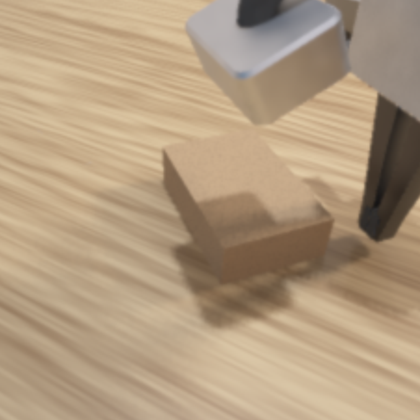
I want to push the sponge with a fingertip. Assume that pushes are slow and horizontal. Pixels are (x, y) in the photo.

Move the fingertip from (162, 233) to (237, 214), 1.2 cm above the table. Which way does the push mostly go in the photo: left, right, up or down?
right

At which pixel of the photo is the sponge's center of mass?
(238, 197)

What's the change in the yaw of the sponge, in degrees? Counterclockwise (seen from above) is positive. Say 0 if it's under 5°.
13
